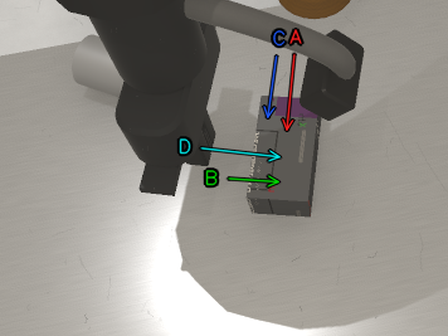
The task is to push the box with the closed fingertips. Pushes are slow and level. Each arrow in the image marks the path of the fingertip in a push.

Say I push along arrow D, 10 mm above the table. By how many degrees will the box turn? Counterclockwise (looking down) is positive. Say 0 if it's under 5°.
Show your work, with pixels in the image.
The push goes from [201, 148] to [279, 156].
In the image, it goes mostly right.
The center of mass is at [285, 155].
The push's line passes through the center of mass.
Pushing right, through the center of mass, slides it with almost no turn.
Answer: 0
